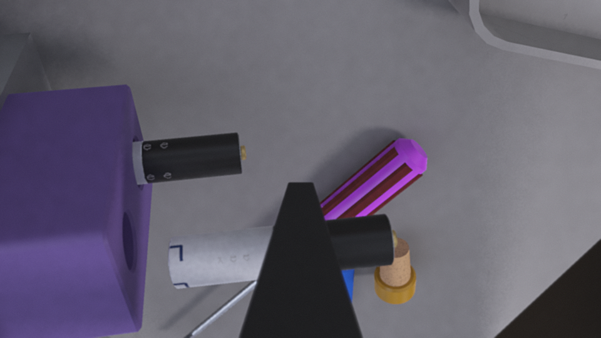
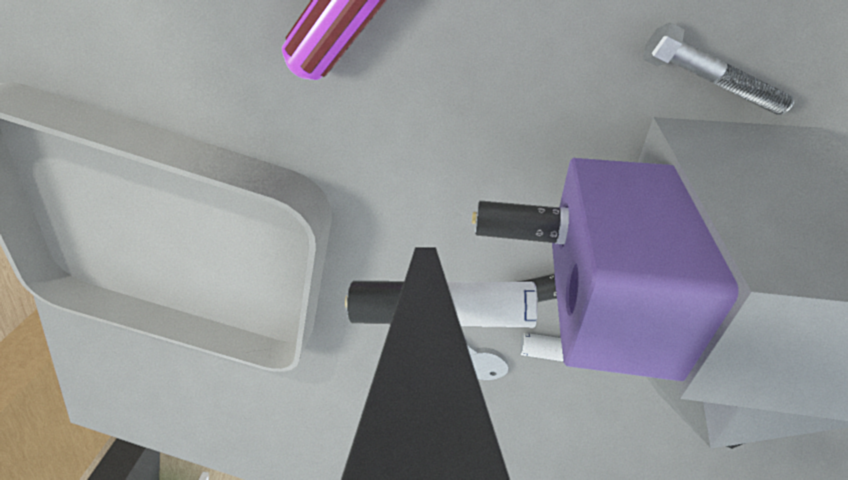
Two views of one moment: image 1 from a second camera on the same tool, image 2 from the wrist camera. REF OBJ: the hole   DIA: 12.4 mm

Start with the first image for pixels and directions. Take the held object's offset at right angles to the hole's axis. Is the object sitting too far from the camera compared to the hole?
No
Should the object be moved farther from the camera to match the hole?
Yes
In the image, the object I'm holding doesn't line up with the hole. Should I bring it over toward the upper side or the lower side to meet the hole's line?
upper
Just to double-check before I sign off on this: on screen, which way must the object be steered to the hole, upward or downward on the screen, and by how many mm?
Upward, 5 mm
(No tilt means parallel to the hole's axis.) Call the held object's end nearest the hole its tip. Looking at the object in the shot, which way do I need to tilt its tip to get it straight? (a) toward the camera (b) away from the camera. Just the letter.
a
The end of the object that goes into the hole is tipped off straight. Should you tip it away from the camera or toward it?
toward
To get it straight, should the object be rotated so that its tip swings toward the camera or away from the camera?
Toward the camera
